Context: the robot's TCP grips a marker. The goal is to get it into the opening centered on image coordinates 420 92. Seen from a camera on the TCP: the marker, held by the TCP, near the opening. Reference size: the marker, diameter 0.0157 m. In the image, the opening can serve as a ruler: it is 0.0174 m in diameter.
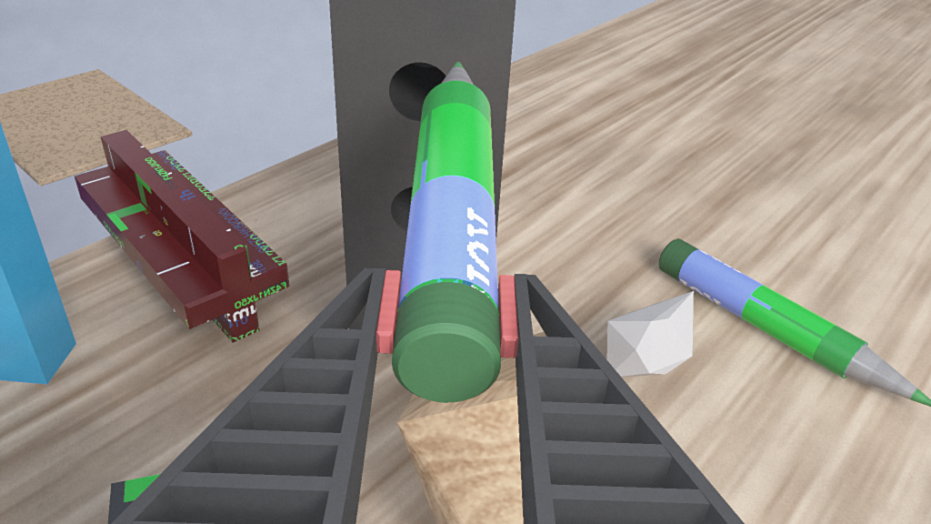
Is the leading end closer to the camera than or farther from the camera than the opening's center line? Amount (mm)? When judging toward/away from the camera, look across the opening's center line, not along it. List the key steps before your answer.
Leading end at (458, 64), opening at (420, 92)
Gap along the axis ≈ 8.5 mm
Pushed straight in, it lands at (458, 52)
Its miss has a component of 43.6 px closer to the camera
Scale that way ≈ 3.48 px/mm
Offset = 43.6 / 3.48 = 12.5 mm
=> closer, 12.5 mm

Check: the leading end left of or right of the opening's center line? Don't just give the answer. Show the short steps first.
Leading end at (458, 64), opening at (420, 92)
Gap along the axis ≈ 8.5 mm
Pushed straight in, it lands at (458, 52)
Its miss has a component of 34.7 px right
Scale that way ≈ 3.68 px/mm
Offset = 34.7 / 3.68 = 9.4 mm
=> right

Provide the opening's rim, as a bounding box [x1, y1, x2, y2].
[389, 62, 451, 121]

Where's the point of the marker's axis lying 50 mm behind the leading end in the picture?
(454, 158)

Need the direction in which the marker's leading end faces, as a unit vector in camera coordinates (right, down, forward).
[0.01, -0.59, 0.81]

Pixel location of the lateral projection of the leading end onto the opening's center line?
(418, 105)

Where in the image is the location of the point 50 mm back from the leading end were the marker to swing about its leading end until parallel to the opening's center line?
(454, 158)
